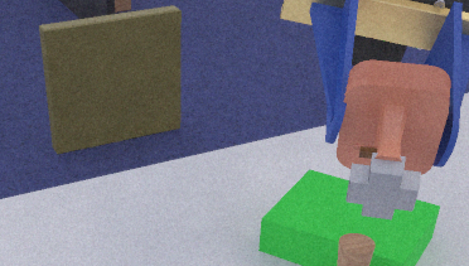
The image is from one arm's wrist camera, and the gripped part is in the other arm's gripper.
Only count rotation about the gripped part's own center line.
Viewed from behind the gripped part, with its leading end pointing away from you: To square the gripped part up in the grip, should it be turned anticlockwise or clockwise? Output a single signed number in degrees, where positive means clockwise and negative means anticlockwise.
-11
